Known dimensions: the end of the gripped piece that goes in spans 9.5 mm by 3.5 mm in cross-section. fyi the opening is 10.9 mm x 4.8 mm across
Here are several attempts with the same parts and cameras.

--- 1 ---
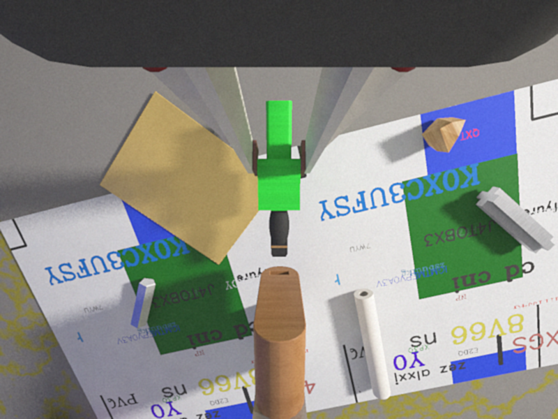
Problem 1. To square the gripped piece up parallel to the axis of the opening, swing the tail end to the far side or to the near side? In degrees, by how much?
2 degrees to the near side
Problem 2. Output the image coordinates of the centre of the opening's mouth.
(279, 272)
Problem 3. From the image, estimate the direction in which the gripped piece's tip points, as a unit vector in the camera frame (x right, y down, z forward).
[0.00, 0.98, 0.20]

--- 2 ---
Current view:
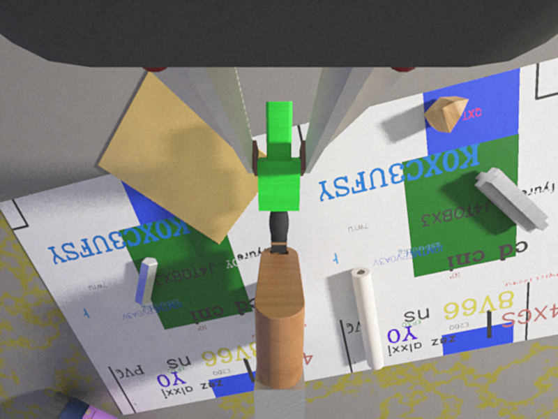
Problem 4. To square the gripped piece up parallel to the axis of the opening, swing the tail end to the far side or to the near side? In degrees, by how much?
0 degrees
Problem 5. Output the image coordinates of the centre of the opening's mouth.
(278, 252)
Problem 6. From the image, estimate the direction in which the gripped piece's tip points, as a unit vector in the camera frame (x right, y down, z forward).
[0.00, 0.95, 0.31]

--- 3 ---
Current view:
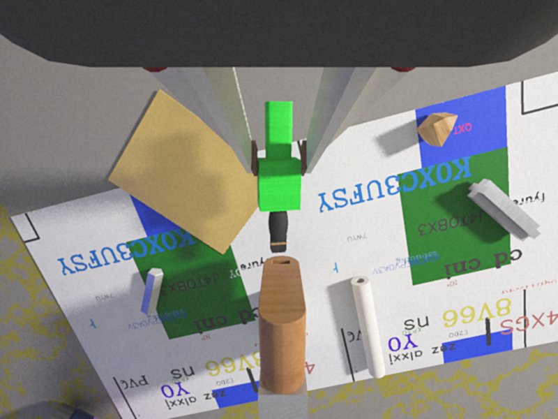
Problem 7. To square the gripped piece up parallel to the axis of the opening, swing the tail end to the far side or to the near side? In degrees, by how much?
2 degrees to the far side
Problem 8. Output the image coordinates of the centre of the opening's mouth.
(280, 261)
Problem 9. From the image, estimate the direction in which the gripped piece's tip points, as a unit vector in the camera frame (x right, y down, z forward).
[0.00, 0.95, 0.31]

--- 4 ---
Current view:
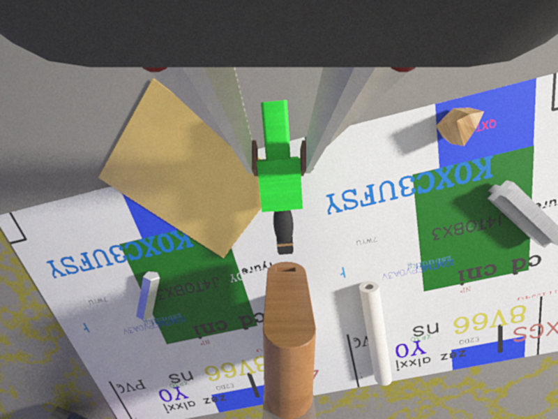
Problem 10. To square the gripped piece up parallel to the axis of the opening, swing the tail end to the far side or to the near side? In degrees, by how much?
3 degrees to the near side
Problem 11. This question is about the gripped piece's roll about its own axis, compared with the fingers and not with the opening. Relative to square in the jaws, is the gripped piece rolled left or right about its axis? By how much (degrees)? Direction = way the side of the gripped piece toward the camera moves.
1 degree right
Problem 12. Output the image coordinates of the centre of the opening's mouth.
(285, 269)
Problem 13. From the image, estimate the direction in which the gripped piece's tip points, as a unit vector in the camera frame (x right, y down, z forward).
[0.08, 0.96, 0.26]

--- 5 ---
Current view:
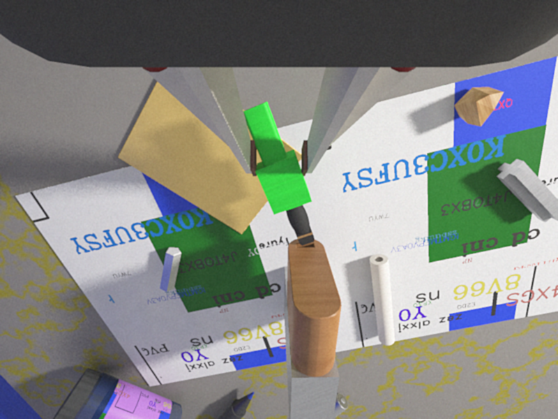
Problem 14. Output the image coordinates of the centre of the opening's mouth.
(305, 245)
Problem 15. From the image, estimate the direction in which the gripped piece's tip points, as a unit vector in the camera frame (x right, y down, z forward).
[0.36, 0.85, 0.39]

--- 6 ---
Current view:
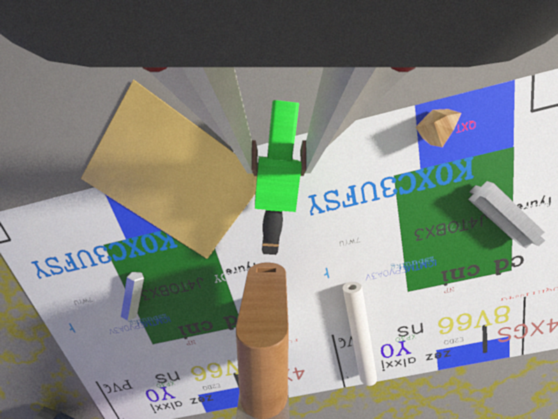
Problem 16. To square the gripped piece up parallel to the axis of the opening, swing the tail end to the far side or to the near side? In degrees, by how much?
3 degrees to the near side
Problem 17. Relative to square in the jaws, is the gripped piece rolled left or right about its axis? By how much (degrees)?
5 degrees right
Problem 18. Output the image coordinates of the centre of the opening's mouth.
(266, 269)
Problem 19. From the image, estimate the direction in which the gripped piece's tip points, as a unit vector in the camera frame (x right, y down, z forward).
[-0.10, 0.96, 0.25]

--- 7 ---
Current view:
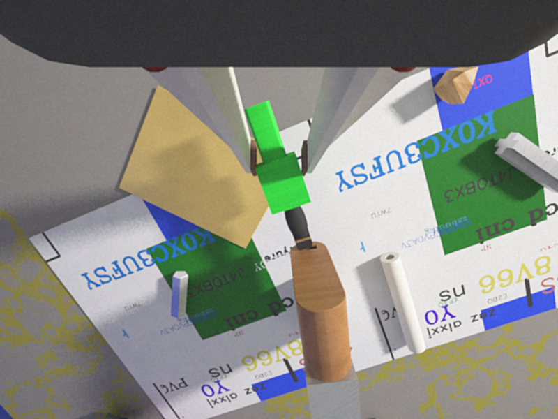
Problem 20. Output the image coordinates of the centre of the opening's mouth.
(307, 247)
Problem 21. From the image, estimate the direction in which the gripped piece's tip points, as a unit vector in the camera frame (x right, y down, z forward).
[0.33, 0.90, 0.29]

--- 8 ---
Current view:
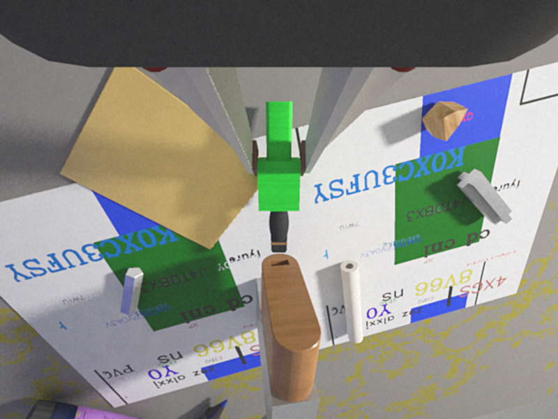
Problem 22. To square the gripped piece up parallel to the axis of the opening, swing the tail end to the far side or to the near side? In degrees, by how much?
10 degrees to the near side
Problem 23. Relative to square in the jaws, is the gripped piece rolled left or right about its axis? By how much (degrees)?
0 degrees
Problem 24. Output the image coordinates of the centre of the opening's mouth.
(279, 262)
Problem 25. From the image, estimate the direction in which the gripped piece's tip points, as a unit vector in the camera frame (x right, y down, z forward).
[0.00, 0.95, 0.31]
